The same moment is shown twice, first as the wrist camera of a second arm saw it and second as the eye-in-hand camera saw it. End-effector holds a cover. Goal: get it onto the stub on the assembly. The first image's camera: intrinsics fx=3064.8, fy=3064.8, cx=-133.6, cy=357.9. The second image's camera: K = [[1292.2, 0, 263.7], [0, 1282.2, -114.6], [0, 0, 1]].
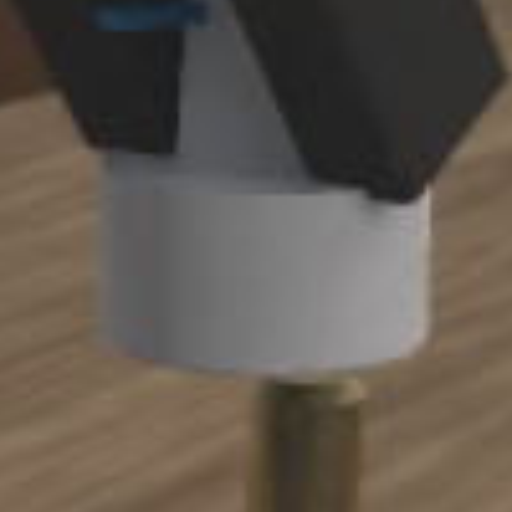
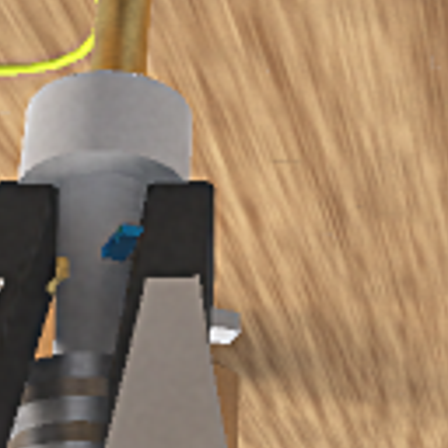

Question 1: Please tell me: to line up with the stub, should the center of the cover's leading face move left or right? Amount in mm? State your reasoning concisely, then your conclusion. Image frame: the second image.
Leading end at (110, 115), stub at (114, 113)
Gap along the axis ≈ 2.7 mm
Pushed straight on, it lands at (112, 92)
Its miss has a component of 3.8 px left
Scale that way ≈ 9.68 px/mm
Offset = 3.8 / 9.68 = 0.4 mm
So: Right, 0.4 mm

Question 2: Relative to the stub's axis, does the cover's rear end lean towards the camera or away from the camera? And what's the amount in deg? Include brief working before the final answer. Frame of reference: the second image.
If it were straight, the cover would be seen about 58° from end-on
It's seen about 57° from end-on
Its rear end leans 58 - 57 = 1° towards the camera, so its leading end points away from the camera
So: Towards, 1 degree

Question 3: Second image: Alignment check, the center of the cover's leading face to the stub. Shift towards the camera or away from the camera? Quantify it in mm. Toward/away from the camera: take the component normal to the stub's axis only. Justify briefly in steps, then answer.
The second image: leading end at (110, 115), stub at (114, 113)
The first image: leading end at (261, 336), stub at (308, 373)
Let g be the gap along the axis, d the offset away from the second image's camera, and s the offset to the right in the second image
s ≈ -0.4 mm
In the second image it looks 0.3 mm out along the axis: 0.85 g + 0.53 d = 0.3
In the first image it looks -2.4 mm across the axis (right is positive): 0.7 d - 0.71 s = -2.4
Solving: g = 2.7 mm, d = -3.8 mm
So: Away, 3.8 mm
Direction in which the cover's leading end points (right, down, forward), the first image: [0.02, 0.97, 0.25]
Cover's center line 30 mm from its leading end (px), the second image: (87, 412)
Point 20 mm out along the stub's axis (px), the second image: (97, 293)
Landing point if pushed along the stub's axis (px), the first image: (259, 386)
